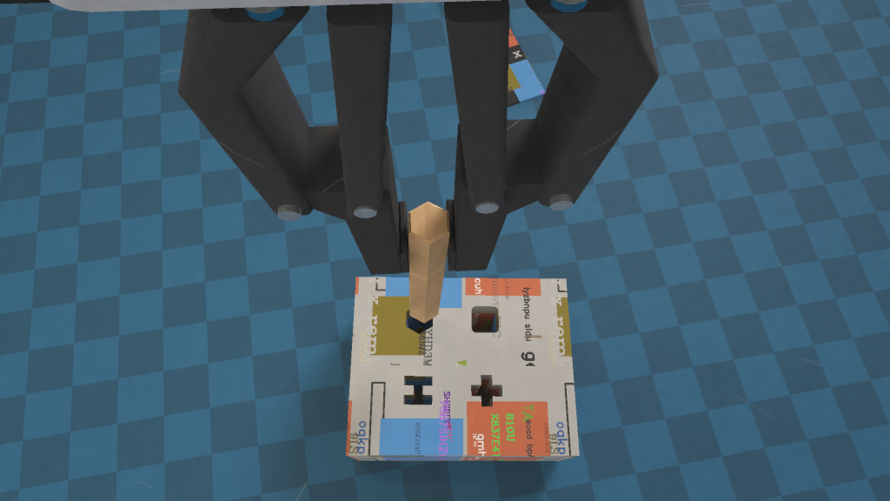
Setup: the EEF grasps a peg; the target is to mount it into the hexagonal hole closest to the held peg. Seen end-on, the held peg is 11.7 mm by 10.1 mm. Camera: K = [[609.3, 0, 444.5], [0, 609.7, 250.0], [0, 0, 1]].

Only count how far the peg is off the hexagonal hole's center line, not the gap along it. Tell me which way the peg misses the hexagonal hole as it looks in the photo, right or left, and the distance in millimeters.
Right, 2.0 millimeters
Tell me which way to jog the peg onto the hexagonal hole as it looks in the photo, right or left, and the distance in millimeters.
Left, 2.0 millimeters
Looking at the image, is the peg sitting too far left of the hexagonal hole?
No
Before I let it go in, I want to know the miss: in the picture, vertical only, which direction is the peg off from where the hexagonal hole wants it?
Down
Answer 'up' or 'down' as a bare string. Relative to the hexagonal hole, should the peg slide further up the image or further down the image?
up
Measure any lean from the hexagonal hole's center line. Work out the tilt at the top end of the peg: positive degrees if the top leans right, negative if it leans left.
+2°
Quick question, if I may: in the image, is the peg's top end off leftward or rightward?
It is off 2° rightward.
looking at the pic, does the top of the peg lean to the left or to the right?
right
